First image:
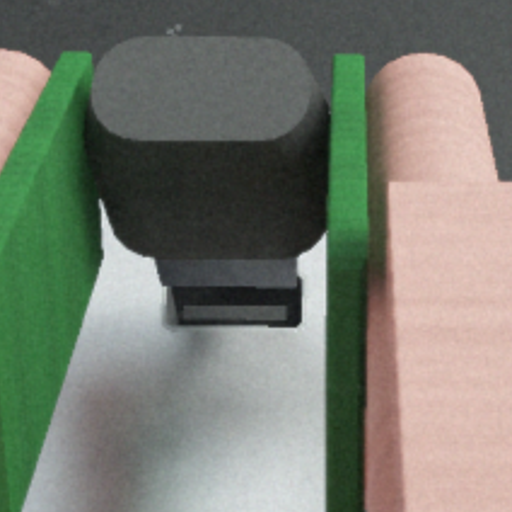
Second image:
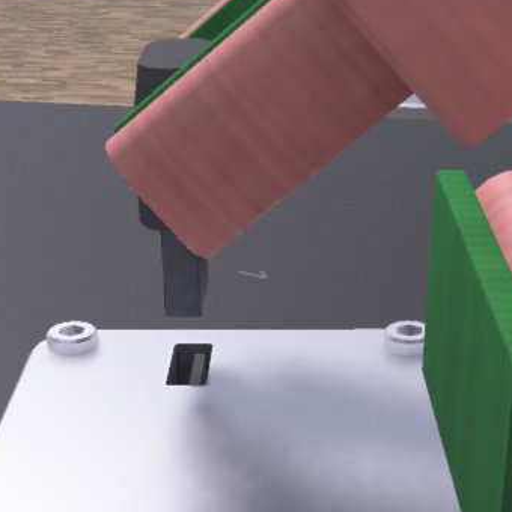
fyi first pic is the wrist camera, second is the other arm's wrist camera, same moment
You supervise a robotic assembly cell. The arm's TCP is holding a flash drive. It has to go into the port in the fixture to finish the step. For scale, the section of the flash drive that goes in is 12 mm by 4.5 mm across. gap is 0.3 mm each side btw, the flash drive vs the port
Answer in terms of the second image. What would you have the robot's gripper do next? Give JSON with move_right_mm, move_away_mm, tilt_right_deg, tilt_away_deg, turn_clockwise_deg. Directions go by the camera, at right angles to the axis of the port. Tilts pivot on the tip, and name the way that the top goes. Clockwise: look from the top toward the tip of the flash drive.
{"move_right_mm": 0.0, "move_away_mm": -0.1, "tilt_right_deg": 0, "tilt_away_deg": 0, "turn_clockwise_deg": 0}
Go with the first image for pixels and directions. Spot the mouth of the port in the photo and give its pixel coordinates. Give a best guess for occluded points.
(234, 300)
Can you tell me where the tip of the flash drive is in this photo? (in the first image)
(230, 263)
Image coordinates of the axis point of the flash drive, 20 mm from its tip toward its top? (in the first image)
(213, 162)
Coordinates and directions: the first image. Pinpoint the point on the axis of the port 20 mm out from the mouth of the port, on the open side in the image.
(220, 211)
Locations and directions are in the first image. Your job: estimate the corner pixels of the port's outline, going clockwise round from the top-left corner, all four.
(168, 273), (303, 275), (301, 327), (164, 325)
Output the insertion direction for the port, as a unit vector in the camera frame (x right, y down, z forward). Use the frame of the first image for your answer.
[0.00, 0.47, 0.88]
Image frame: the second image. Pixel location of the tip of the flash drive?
(187, 298)
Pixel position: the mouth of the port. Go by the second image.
(189, 364)
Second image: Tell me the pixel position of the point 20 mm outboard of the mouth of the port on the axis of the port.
(183, 216)
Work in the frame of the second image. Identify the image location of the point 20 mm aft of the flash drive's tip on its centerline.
(180, 146)
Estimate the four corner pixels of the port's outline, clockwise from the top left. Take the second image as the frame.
(174, 343), (213, 343), (206, 386), (164, 386)
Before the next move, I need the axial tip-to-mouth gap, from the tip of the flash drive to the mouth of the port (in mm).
9.0
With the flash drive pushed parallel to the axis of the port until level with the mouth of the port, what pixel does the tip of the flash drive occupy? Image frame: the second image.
(190, 363)
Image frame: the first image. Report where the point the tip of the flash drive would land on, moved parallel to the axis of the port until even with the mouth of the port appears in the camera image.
(236, 300)
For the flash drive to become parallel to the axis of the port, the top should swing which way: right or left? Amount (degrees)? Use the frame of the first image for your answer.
0°
